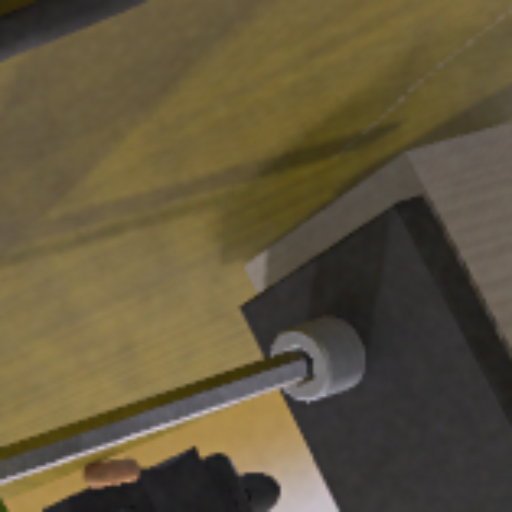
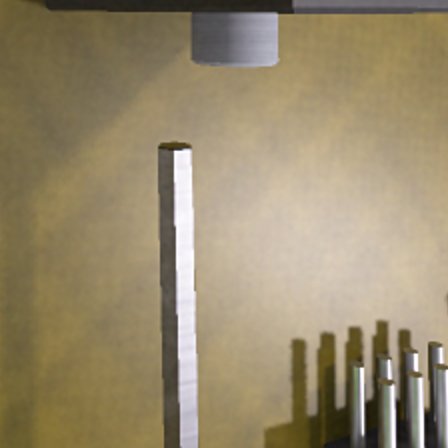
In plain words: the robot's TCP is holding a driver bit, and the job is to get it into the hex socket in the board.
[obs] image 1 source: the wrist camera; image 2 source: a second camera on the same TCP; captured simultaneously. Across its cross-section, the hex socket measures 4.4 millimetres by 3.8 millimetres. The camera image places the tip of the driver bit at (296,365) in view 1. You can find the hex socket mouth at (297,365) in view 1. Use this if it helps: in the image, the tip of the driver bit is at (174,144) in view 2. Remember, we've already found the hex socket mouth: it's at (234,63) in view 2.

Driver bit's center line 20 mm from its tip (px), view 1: (146,415)
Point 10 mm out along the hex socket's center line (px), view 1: (231,387)
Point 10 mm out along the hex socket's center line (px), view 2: (235,159)
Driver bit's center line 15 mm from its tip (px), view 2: (178,299)
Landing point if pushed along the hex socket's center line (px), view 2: (174,66)
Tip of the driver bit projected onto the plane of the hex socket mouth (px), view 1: (349,347)
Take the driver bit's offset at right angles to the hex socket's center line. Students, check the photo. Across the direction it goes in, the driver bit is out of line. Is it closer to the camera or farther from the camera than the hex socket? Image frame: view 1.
Closer
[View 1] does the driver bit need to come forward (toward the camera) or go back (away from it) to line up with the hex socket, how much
back, 8 mm
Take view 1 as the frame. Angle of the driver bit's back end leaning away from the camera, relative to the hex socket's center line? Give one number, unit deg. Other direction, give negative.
1
